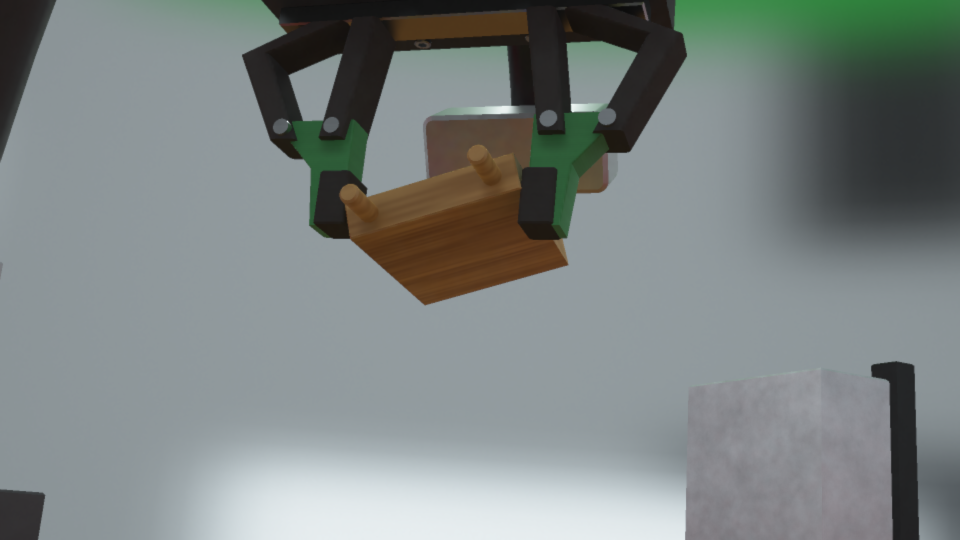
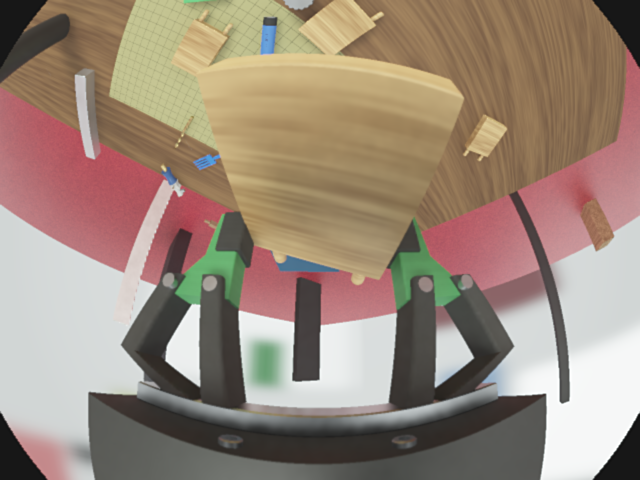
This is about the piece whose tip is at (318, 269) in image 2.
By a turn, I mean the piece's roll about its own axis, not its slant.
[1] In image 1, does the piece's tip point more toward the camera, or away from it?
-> toward
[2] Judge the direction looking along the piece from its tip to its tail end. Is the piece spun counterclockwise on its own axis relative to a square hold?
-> yes
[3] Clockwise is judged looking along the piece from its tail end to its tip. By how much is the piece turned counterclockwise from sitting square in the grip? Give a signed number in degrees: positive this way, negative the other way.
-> -17
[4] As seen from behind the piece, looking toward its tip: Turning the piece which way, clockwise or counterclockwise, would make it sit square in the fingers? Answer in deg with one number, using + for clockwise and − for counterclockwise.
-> -17
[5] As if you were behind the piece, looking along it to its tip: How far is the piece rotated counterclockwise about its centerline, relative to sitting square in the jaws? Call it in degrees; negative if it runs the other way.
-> -17
